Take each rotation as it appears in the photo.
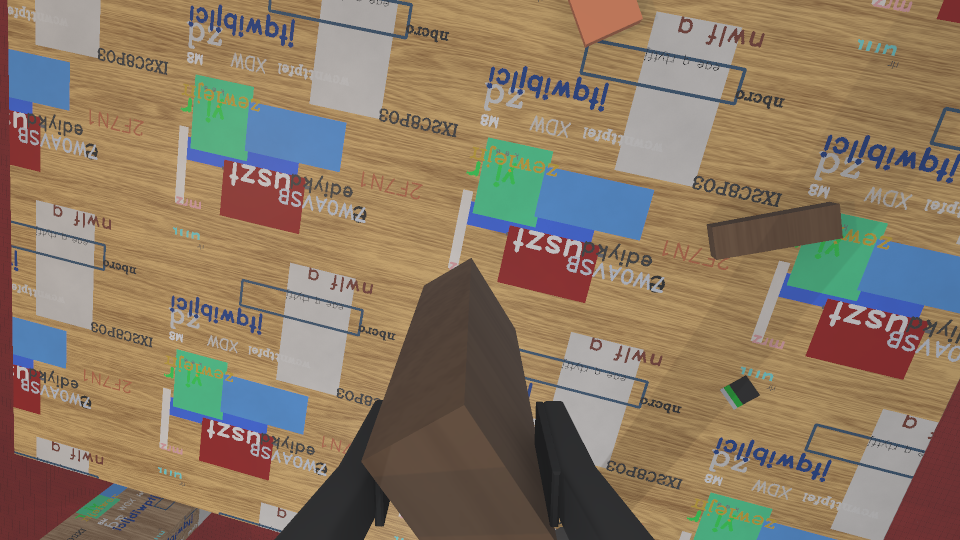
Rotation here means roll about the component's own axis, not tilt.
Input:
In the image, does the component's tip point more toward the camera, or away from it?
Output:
Away

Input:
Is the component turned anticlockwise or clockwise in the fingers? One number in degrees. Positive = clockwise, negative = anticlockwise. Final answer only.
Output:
-31

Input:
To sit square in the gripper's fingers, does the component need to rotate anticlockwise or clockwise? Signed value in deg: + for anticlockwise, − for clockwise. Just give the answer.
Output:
-31
